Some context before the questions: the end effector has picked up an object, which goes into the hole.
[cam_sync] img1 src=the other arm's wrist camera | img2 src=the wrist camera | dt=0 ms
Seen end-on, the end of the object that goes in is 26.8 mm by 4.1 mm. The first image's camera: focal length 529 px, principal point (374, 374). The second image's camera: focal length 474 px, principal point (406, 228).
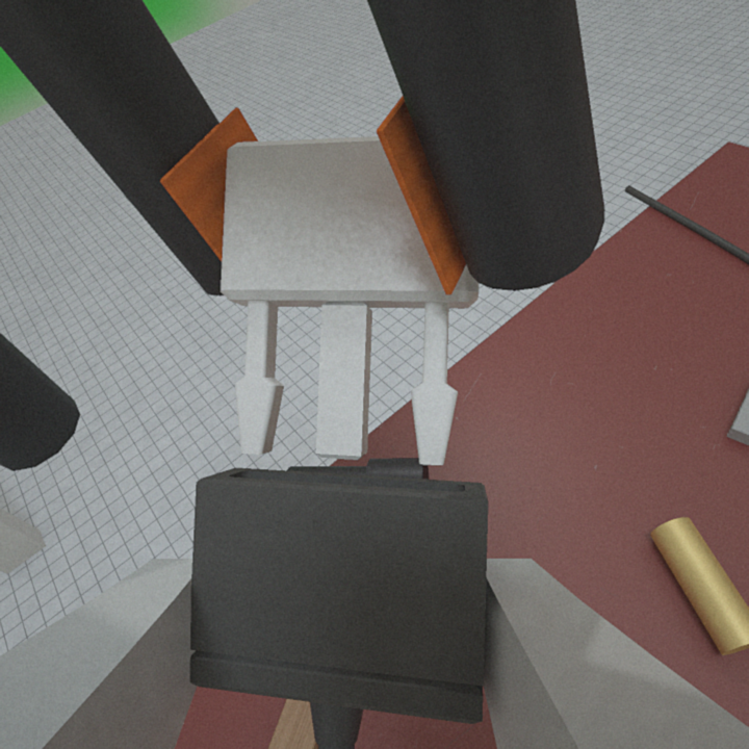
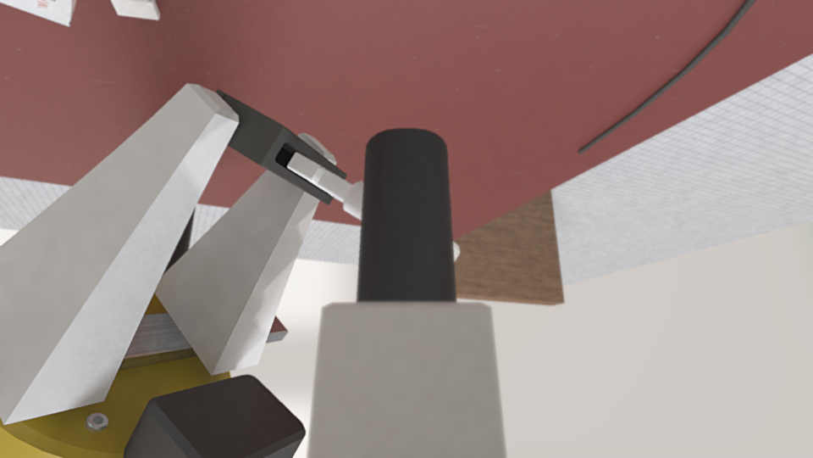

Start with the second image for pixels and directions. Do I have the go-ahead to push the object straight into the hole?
Yes. It's lined up and straight, so slide it straight in.

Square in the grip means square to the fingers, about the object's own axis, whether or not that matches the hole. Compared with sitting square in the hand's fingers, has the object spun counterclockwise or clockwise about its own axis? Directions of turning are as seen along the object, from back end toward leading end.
Counterclockwise
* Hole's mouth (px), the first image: (345, 480)
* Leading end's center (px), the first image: (342, 457)
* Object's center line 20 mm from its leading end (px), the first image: (348, 290)
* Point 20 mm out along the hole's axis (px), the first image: (351, 314)
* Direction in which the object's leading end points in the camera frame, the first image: [-0.04, 1.00, -0.03]
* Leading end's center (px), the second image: (316, 176)
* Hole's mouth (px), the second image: (310, 171)
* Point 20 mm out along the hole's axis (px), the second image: (371, 207)
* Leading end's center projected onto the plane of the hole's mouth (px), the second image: (308, 171)
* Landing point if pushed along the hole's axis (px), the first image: (341, 480)

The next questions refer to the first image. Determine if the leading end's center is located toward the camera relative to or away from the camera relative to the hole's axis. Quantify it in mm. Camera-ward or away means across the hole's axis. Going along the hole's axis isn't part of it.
0 mm
